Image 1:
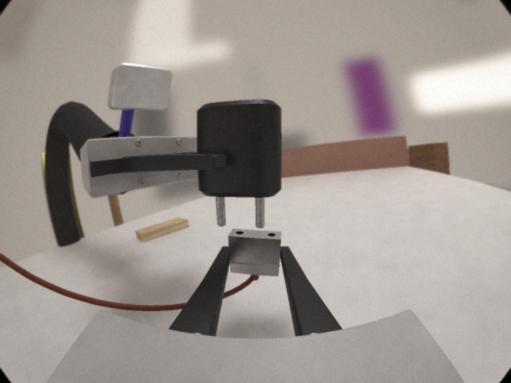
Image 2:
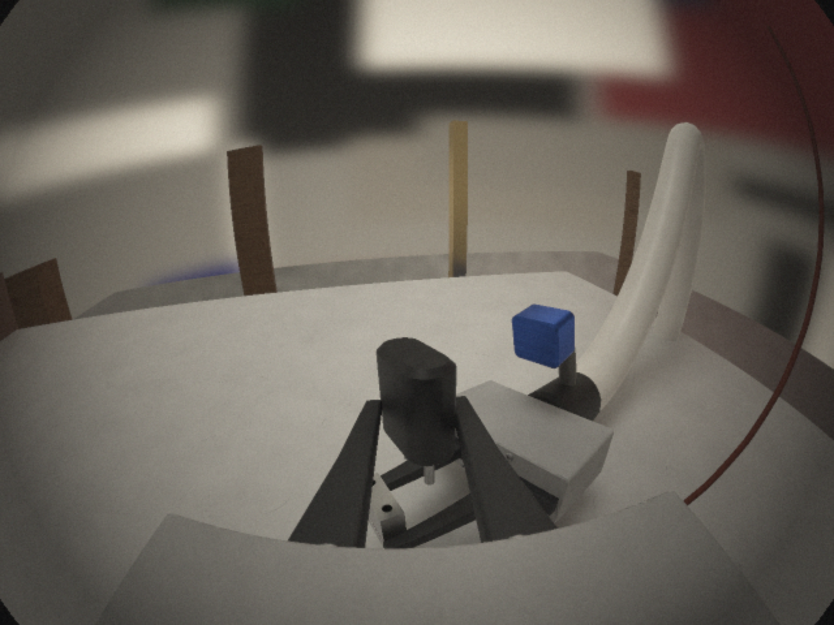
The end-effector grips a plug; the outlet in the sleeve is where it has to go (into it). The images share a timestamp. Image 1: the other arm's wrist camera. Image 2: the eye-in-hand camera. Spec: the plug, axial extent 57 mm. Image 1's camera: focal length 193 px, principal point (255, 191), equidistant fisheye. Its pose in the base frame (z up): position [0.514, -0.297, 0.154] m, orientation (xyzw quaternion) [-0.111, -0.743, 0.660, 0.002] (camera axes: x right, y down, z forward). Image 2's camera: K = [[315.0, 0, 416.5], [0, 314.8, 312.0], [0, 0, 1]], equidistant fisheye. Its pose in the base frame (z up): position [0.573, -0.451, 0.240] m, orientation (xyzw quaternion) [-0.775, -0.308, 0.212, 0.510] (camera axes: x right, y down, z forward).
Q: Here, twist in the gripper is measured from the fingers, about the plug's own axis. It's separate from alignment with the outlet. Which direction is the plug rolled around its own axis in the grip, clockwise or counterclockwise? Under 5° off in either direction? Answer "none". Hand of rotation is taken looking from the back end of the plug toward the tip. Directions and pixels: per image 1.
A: counterclockwise
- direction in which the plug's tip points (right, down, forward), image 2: [0.04, 0.97, 0.25]
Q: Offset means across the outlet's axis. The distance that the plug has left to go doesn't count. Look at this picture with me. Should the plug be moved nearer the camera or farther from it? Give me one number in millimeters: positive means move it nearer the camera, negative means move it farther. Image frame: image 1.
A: -17.4 mm
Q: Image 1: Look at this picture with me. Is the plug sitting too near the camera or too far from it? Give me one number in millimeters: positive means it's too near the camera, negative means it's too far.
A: +17.4 mm
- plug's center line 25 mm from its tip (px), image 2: (416, 424)
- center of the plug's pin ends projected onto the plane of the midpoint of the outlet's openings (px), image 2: (419, 488)
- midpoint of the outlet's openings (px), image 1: (255, 233)
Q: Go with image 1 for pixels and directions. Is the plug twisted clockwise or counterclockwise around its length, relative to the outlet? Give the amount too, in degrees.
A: 1.1° counterclockwise
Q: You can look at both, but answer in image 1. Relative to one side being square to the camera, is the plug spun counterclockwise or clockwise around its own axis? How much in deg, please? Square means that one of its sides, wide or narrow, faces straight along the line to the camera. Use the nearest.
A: 12.0° clockwise
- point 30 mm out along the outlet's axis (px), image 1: (255, 183)
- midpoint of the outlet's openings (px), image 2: (378, 495)
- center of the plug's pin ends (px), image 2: (418, 469)
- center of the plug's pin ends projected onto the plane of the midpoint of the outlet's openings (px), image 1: (241, 247)
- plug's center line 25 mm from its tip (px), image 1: (239, 174)
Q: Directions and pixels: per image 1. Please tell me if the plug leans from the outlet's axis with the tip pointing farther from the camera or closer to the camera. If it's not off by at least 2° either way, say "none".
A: none
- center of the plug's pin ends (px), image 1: (240, 226)
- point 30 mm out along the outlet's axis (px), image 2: (370, 445)
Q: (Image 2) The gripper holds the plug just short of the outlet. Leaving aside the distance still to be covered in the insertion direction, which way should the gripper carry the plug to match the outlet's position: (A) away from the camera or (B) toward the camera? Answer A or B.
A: B
